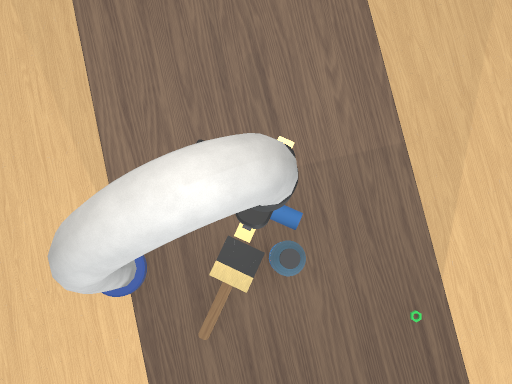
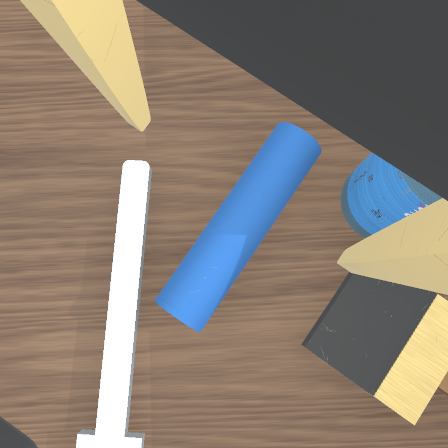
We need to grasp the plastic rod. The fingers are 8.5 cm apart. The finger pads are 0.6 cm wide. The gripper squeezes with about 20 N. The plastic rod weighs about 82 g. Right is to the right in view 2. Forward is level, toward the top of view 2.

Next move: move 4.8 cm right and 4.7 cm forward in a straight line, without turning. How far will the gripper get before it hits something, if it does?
About 4.6 cm
